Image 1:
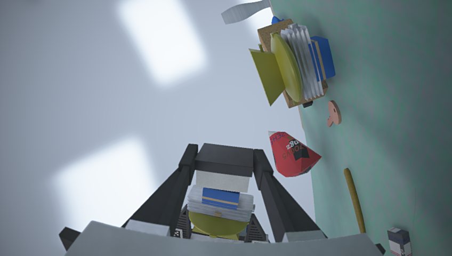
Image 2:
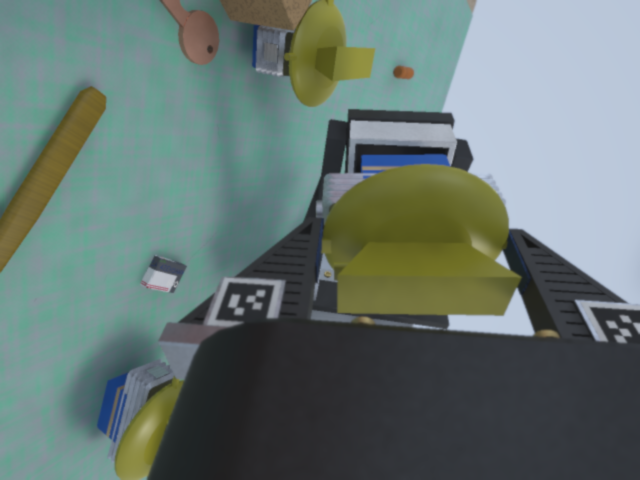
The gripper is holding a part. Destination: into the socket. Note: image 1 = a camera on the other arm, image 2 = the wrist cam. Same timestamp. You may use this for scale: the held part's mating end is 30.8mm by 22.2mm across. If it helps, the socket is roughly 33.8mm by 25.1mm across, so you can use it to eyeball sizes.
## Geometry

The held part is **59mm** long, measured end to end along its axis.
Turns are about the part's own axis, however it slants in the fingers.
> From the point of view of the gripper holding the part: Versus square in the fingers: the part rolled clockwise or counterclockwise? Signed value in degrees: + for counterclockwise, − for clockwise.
2
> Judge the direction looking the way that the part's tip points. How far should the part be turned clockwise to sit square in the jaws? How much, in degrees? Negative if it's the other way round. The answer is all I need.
2
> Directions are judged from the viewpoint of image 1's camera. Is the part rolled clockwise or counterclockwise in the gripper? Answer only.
clockwise
